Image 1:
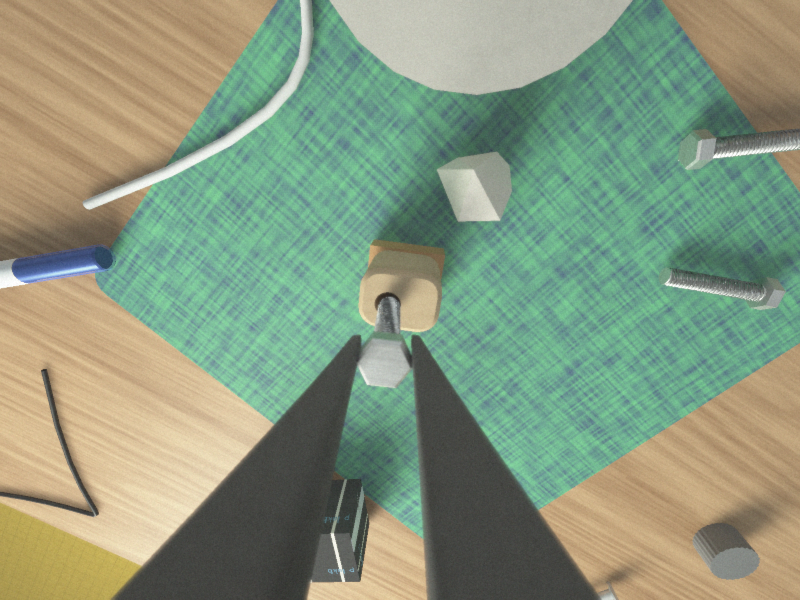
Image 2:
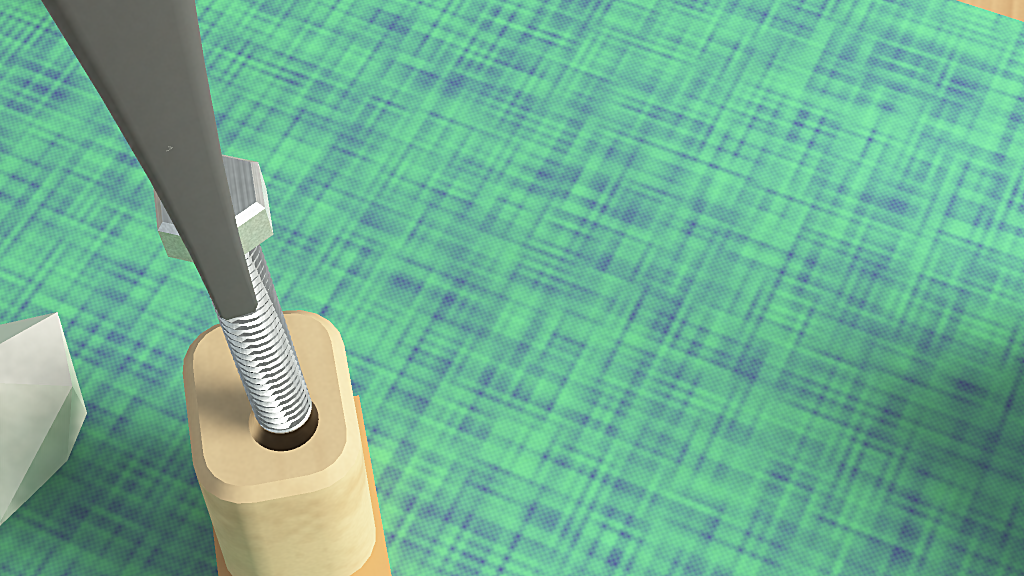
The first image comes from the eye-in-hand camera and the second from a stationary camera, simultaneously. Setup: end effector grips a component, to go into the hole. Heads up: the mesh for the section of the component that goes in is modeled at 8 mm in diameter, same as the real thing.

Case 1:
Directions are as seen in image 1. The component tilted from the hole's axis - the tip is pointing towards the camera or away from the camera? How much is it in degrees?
4° away
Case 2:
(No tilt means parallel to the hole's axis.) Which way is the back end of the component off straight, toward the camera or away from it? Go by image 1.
Toward the camera, by 4°.
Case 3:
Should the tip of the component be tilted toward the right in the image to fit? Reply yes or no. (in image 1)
yes
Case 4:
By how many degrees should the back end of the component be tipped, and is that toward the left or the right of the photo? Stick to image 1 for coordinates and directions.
3°, toward the left.
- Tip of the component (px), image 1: (389, 307)
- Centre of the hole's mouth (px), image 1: (387, 304)
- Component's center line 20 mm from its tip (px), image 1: (387, 326)
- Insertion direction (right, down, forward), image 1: [0.06, -0.34, 0.94]
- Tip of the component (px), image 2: (284, 410)
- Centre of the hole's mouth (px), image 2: (283, 420)
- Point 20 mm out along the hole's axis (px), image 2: (265, 341)
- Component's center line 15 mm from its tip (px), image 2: (262, 348)
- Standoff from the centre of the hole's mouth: 0.1 cm
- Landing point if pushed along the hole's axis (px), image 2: (285, 415)
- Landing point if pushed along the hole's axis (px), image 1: (389, 305)
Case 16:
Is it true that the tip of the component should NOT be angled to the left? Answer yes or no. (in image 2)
no
